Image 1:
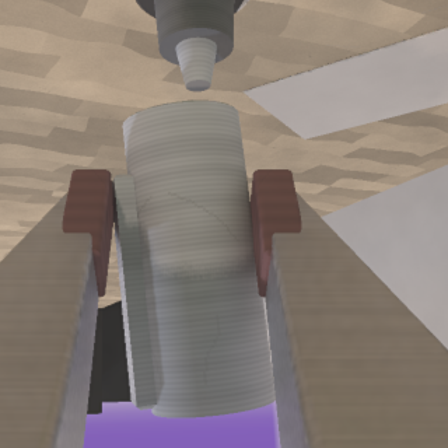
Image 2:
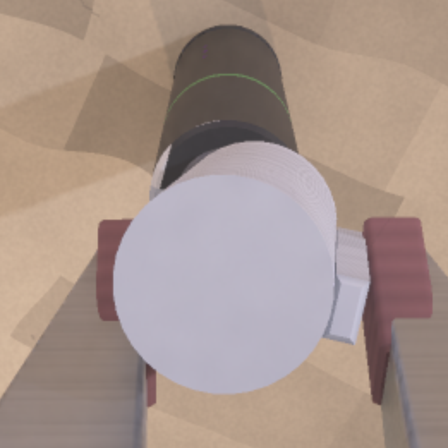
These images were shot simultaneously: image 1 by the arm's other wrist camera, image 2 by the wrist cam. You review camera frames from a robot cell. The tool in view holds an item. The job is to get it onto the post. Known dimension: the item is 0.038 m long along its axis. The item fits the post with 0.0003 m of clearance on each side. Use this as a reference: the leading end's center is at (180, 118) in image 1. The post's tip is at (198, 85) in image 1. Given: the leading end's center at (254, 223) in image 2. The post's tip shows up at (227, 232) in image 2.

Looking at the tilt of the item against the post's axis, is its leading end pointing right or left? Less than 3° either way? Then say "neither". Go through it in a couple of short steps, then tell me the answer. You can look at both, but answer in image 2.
Leading end at (254, 223)
30 mm back along its center line: (231, 268)
If it were straight, that would be at (261, 319)
The difference has a component of 30.4 px left
At about 12.96 px/mm, that's 30.4 / 12.96 = 2.3 mm
Its tail end leans asin(2.3 / 30) = 4° that way, so its leading end points right
Final answer: right
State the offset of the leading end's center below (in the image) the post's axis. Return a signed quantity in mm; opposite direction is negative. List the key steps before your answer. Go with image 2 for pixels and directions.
Leading end at (254, 223), post at (227, 232)
Gap along the axis ≈ 3.9 mm
Pushed straight on, it lands at (253, 213)
Its miss has a component of 18.7 px up in the image
Scale that way ≈ 9.74 px/mm
Offset = 18.7 / 9.74 = 1.9 mm
Final answer: -1.9
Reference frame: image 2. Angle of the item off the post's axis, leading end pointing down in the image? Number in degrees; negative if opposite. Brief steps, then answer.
Leading end at (254, 223)
30 mm back along its center line: (231, 268)
If it were straight, that would be at (261, 319)
The difference has a component of 48.8 px up in the image
At about 12.38 px/mm, that's 48.8 / 12.38 = 3.9 mm
Its tail end leans asin(3.9 / 30) = 7° that way, so its leading end points down in the image
Final answer: 7
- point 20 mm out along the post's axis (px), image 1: (204, 228)
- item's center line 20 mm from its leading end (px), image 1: (197, 264)
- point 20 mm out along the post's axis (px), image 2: (228, 290)
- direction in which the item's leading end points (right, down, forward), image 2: [0.11, -0.16, 0.98]
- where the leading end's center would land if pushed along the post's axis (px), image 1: (179, 92)
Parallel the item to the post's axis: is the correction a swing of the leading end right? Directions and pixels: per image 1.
yes
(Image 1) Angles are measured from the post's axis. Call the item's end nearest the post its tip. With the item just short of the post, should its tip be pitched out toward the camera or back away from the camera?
Back away from the camera
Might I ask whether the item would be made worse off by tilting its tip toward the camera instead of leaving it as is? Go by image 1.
Yes
